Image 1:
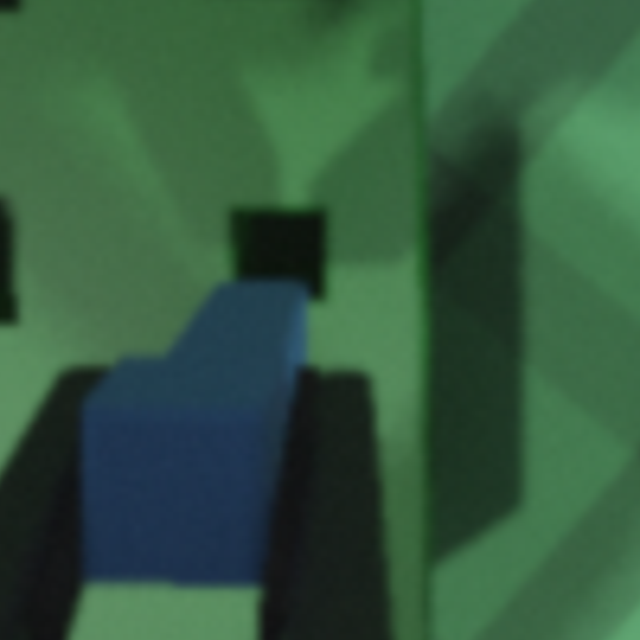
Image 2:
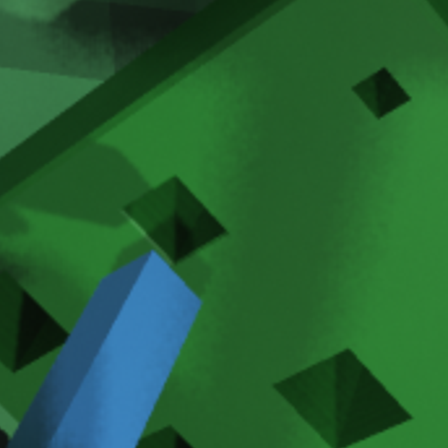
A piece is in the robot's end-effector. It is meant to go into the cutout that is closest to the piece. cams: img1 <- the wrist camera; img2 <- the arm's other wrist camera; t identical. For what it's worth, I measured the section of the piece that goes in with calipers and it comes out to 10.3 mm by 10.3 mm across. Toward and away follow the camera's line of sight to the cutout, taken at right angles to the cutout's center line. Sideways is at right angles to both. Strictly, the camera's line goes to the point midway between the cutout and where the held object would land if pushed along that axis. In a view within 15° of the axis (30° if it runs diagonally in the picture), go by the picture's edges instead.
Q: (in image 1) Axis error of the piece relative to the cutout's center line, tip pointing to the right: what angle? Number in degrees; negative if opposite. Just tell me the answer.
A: 1
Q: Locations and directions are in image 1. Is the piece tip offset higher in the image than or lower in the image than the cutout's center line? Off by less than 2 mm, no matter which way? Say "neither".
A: Lower
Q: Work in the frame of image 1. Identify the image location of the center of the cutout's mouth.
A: [279, 254]
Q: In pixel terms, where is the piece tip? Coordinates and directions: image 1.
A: [262, 327]
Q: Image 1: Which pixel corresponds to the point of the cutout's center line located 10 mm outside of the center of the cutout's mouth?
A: [271, 270]
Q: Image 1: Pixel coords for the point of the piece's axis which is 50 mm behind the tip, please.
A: [193, 460]
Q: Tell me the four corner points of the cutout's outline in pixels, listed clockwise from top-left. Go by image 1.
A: [230, 208], [325, 207], [327, 300], [233, 302]
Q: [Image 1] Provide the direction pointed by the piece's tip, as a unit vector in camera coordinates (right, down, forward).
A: [0.00, -0.06, 1.00]
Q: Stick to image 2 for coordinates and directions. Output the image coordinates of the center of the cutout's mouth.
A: [173, 221]
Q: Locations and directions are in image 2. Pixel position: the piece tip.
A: [151, 290]
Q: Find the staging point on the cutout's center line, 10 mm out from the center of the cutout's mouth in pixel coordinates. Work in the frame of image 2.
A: [152, 260]
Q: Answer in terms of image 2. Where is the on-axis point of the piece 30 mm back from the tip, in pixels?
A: [72, 444]
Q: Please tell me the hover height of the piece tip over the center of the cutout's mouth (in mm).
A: 20.0 mm
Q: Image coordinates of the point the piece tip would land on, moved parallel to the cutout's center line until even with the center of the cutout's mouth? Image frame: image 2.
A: [195, 209]
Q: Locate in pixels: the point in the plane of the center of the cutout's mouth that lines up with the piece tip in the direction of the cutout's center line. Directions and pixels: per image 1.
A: [278, 291]
